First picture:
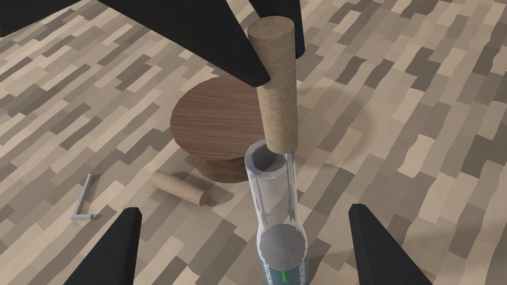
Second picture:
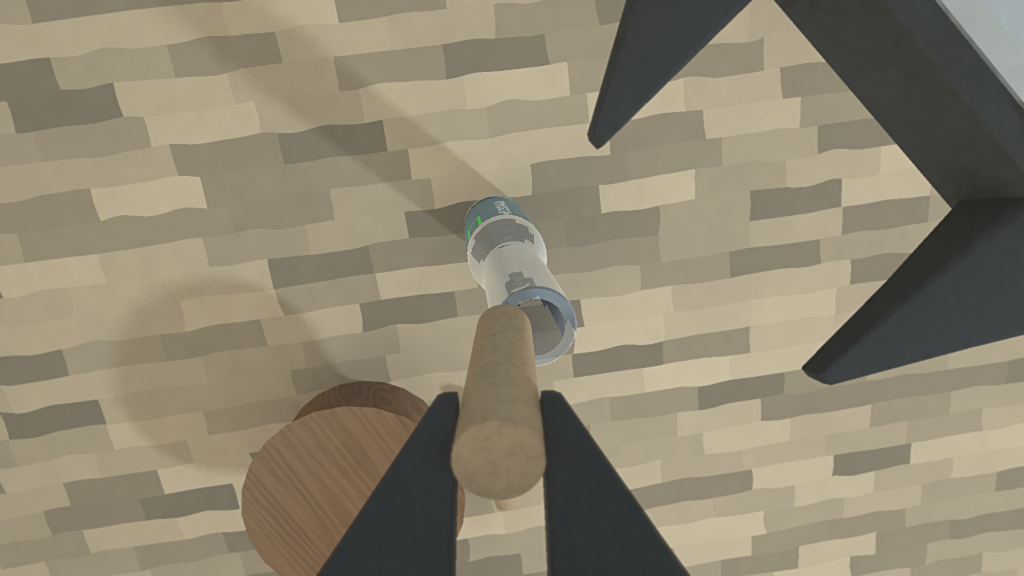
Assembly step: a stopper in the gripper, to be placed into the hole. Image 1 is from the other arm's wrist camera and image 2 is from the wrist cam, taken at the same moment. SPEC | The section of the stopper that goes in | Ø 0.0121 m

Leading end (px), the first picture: [282, 142]
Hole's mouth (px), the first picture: [269, 157]
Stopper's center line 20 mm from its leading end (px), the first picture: [277, 96]
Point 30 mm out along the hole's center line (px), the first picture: [260, 94]
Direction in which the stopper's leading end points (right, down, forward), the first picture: [0.12, 0.72, 0.68]
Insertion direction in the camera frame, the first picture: [0.12, 0.62, 0.77]
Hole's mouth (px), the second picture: [535, 327]
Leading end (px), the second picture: [504, 329]
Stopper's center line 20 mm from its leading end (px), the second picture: [501, 378]
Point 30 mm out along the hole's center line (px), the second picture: [559, 388]
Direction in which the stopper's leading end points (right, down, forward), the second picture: [0.01, -0.35, 0.94]
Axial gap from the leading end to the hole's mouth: 2.0 mm
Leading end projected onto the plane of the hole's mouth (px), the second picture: [503, 326]
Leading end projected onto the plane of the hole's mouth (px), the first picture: [282, 146]
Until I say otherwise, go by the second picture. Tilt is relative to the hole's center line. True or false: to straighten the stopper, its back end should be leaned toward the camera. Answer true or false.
true
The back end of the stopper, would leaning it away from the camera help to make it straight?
No
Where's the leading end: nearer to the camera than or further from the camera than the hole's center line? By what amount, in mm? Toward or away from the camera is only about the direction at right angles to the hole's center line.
2.3 mm nearer
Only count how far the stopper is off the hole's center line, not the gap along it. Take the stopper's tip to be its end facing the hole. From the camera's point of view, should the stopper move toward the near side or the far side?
Toward the far side.
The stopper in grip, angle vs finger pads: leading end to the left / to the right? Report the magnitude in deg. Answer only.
2° right
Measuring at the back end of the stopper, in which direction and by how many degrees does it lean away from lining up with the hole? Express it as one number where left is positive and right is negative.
+7°
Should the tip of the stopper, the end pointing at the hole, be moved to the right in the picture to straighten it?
No
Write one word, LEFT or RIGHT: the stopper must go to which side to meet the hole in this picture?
RIGHT
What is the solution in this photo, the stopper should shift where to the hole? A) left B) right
B
